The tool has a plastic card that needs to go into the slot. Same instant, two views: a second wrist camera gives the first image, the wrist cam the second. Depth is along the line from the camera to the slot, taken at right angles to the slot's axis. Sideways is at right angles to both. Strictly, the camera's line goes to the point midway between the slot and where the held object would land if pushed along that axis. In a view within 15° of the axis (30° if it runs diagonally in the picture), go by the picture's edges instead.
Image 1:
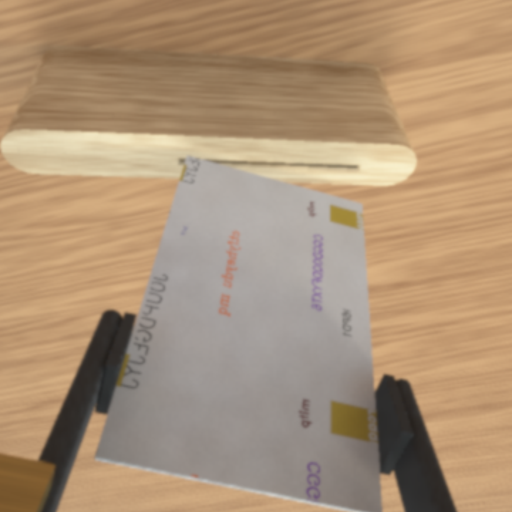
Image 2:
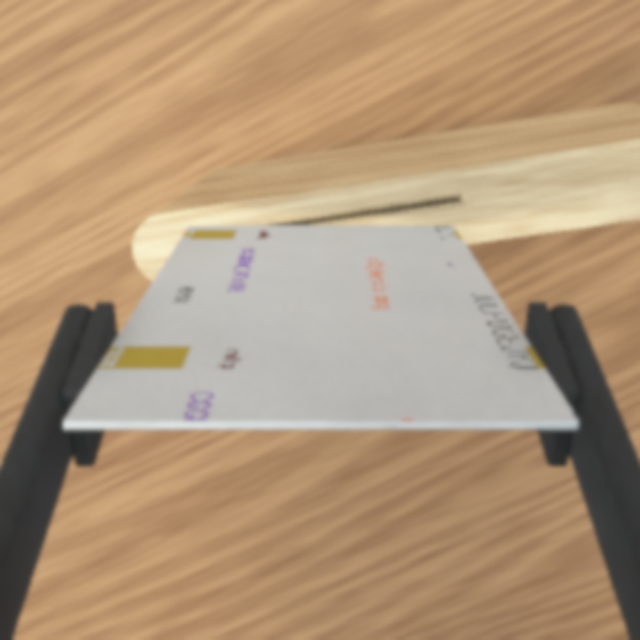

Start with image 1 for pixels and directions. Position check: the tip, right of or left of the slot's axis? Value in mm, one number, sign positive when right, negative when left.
1
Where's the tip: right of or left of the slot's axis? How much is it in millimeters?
Right, 1 mm
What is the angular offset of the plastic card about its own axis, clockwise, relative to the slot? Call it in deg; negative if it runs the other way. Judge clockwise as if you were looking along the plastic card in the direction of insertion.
11
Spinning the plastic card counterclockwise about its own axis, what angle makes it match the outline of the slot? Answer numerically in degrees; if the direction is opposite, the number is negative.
11
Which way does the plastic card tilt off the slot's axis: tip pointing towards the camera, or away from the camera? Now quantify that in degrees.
Away, 1°
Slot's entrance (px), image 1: (270, 164)
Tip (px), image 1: (276, 180)
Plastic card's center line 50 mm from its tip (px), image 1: (260, 322)
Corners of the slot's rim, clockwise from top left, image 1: (183, 159), (355, 166), (354, 169), (183, 163)
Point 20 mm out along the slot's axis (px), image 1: (275, 210)
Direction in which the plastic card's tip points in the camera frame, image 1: [0.10, -0.69, 0.72]
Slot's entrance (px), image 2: (331, 219)
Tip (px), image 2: (321, 227)
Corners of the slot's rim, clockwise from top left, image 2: (212, 234), (454, 197), (455, 203), (214, 239)
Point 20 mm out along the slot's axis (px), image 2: (317, 246)
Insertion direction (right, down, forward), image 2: [0.14, -0.12, 0.98]
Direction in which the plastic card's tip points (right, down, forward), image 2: [0.00, -0.09, 1.00]
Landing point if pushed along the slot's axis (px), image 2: (325, 218)
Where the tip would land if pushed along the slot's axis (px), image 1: (274, 166)
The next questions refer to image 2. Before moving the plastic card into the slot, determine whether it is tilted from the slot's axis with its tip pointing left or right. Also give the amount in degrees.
Left, 6°
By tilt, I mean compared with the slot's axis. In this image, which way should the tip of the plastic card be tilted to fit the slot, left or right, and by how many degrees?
Right, 6 degrees
